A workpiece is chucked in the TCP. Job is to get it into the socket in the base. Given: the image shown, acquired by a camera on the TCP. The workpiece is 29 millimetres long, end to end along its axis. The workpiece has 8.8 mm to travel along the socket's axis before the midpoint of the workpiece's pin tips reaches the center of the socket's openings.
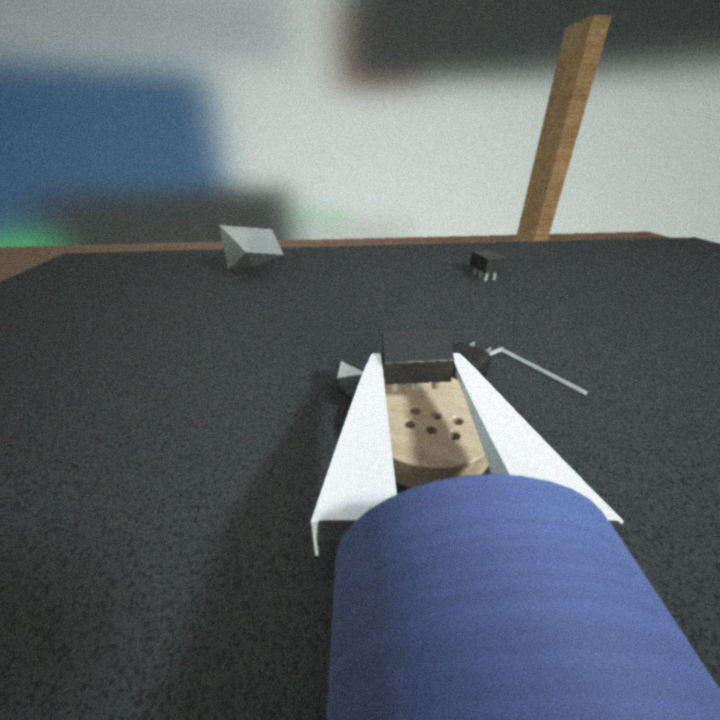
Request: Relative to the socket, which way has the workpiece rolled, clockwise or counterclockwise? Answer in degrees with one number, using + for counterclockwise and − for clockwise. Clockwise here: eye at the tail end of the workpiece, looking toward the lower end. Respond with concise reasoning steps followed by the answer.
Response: Across its lower end, its midline runs from (391, 380) to (436, 378)
Matched to the socket, that would run from (392, 374) to (436, 385)
So it's rolled about 21° counterclockwise
Answer: 21
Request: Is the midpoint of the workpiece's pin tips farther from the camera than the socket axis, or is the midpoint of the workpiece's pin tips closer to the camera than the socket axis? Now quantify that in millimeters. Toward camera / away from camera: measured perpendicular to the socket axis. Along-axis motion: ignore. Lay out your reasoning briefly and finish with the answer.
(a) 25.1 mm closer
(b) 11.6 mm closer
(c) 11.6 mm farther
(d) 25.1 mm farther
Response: Lower end at (414, 379), socket at (433, 422)
Gap along the axis ≈ 8.8 mm
Pushed straight in, it lands at (412, 391)
Its miss has a component of 27.1 px farther from the camera
Scale that way ≈ 1.08 px/mm
Offset = 27.1 / 1.08 = 25.1 mm
Answer: d
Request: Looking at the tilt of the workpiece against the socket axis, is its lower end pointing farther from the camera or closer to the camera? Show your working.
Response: Lower end at (414, 379)
20 mm back along its center line: (415, 357)
If it were straight, that would be at (416, 352)
The difference has a component of 4.3 px closer to the camera
At about 0.9 px/mm, that's 4.3 / 0.9 = 4.8 mm
Its tail end leans asin(4.8 / 20) = 14° that way, so its lower end points farther from the camera
Answer: Farther
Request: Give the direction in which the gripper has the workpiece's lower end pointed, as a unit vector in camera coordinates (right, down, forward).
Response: [0.06, 0.70, 0.72]
